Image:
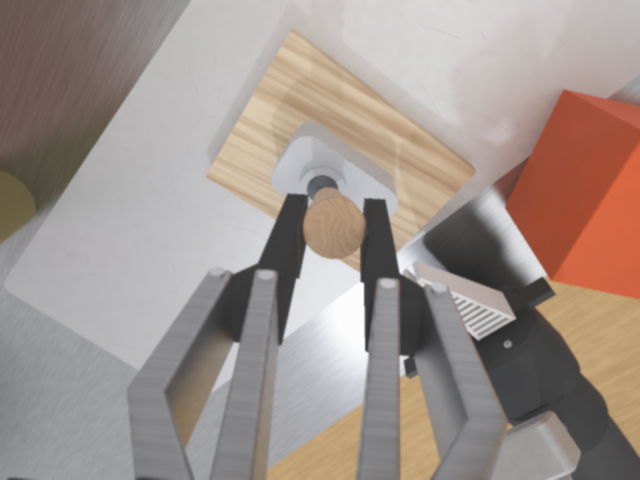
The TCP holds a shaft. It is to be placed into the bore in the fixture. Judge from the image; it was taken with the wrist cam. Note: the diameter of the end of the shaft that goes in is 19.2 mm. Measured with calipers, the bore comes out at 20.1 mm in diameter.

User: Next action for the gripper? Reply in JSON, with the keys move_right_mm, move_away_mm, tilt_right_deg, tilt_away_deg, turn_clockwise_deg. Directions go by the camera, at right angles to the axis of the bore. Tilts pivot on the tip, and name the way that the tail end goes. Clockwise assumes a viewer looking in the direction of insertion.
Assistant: {"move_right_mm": -4.9, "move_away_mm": -1.8, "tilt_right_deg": -2, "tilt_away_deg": 21, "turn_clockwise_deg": 0}

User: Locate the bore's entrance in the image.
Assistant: (322, 189)

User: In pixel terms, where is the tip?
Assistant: (328, 203)

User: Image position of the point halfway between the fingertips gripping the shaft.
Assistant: (334, 219)

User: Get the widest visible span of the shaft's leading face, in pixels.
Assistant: 28

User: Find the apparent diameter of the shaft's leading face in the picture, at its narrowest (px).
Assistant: 28

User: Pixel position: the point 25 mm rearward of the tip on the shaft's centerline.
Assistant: (329, 208)

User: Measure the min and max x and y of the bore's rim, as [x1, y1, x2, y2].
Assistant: [306, 175, 338, 204]

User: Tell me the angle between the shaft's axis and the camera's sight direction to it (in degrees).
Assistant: 6

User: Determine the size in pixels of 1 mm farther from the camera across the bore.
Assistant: 1.5

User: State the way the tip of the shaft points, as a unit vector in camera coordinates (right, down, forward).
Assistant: [0.00, -0.19, 0.98]

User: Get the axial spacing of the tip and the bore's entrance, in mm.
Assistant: 13.2

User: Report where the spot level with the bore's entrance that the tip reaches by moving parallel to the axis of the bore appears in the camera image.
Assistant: (329, 193)

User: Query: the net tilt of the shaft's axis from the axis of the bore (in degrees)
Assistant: 21
